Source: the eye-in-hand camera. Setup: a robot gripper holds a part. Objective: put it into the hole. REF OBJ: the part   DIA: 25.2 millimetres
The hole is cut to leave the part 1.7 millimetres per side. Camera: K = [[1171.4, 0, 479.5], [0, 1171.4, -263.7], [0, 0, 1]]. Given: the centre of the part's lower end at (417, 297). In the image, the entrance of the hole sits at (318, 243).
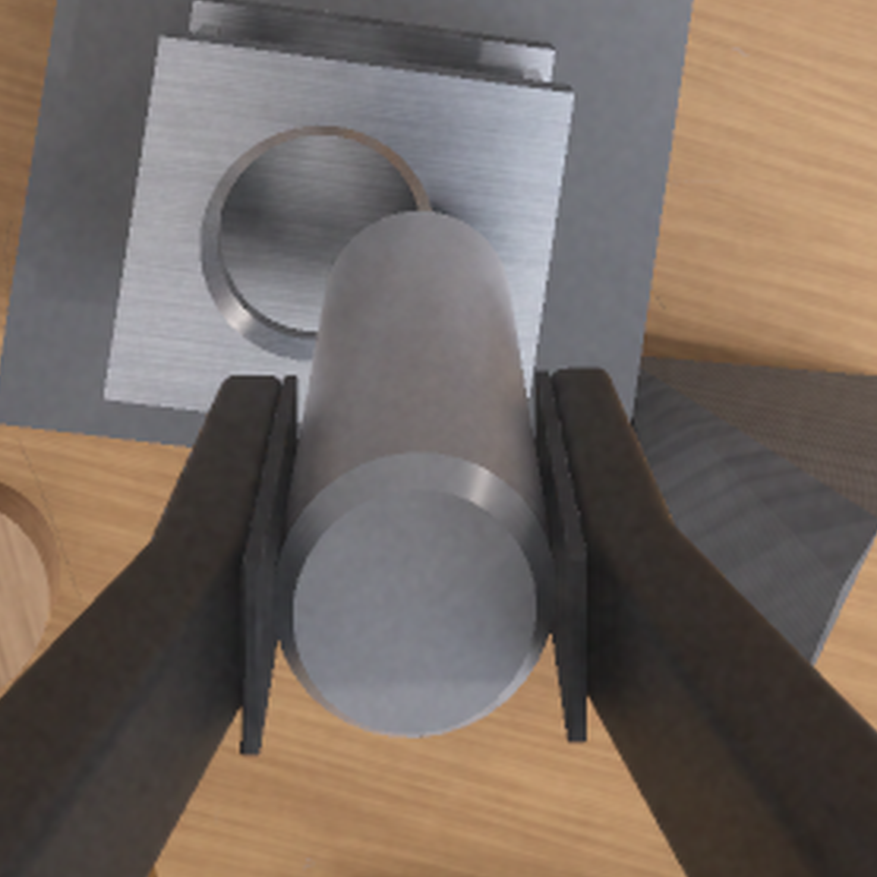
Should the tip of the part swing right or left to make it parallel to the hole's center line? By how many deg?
0°
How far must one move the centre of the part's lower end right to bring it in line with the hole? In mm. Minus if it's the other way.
-14
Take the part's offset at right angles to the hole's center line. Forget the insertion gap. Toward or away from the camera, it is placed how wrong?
Too far away from the camera
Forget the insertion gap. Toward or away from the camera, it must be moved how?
Toward the camera
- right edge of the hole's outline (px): (421, 251)
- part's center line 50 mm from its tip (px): (415, 548)
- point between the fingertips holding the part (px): (416, 444)
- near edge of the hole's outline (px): (329, 140)
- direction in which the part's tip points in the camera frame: [-0.05, 0.01, 1.00]
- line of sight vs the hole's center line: 23°
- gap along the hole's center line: 3 mm
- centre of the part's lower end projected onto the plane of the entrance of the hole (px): (417, 287)
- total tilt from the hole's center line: 0°
